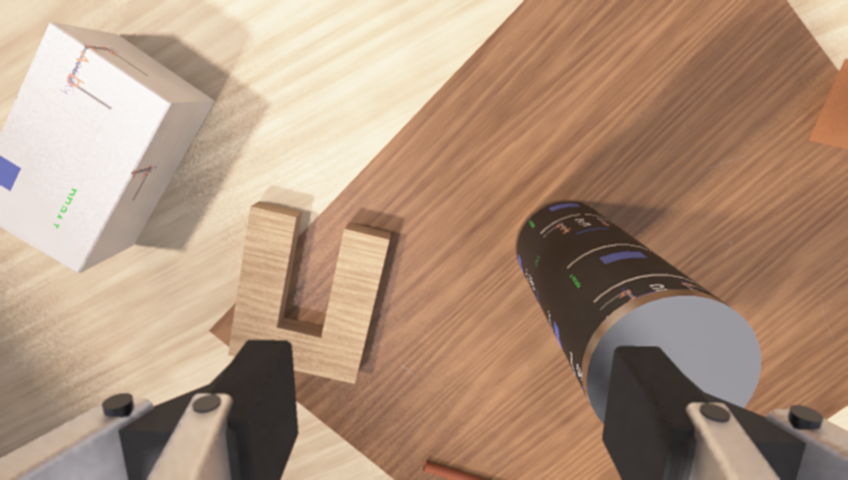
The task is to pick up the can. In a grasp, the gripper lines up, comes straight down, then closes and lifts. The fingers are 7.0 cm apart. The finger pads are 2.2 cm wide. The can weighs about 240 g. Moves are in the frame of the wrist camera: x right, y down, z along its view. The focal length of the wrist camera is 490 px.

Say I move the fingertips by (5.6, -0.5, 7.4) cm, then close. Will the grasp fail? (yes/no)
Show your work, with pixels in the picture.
Open fingertips: (495, 315) and (682, 318)
Their height above the table: 9.9 cm
Way in: a finger hits the can at (745, 403).
Answer: yes
